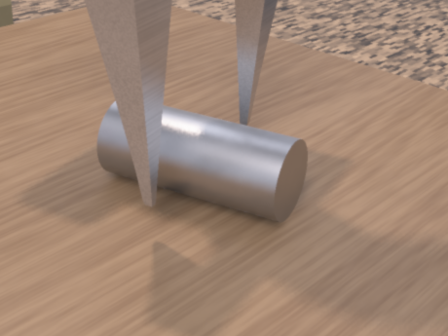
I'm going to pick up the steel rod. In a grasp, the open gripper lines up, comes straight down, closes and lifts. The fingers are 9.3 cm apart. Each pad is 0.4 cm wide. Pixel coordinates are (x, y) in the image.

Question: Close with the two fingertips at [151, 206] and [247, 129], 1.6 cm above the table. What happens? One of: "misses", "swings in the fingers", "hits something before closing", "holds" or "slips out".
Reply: holds
